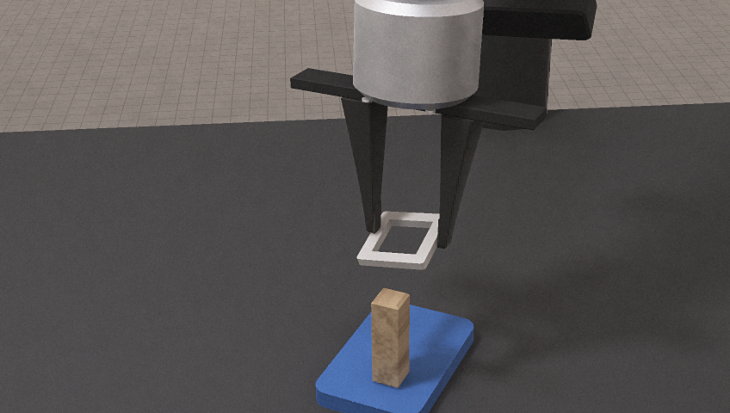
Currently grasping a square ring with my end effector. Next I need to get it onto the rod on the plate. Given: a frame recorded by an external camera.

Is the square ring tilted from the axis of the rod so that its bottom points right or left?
Right
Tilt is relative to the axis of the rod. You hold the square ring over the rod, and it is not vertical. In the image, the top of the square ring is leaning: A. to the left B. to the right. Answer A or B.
A
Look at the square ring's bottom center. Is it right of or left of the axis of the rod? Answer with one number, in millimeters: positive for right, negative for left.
+7.6
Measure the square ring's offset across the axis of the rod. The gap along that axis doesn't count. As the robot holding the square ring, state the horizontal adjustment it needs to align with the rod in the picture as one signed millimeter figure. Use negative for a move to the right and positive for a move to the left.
+7.6 mm
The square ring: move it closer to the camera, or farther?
Closer
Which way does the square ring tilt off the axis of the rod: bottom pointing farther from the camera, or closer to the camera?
Farther
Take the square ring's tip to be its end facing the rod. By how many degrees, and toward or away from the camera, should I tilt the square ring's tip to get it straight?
8 degrees, toward the camera.
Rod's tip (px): (390, 296)
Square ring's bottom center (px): (404, 243)
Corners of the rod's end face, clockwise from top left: (384, 288), (405, 293), (396, 304), (375, 299)
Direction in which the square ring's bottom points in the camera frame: [0.27, 0.77, 0.58]
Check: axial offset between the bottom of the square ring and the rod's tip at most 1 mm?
No
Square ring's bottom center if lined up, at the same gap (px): (390, 260)
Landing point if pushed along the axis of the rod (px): (404, 278)
